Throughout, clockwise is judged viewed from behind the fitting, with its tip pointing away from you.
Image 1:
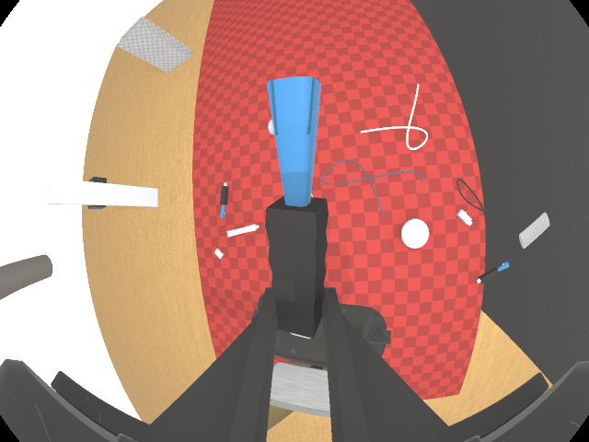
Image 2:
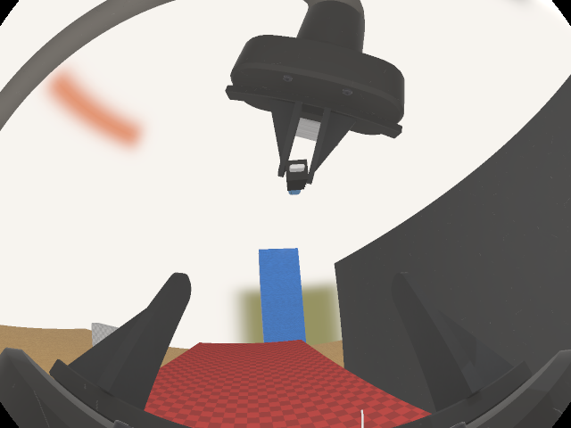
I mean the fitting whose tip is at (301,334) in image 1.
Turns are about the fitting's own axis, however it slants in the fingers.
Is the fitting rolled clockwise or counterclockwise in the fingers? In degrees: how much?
Clockwise, 19.3°
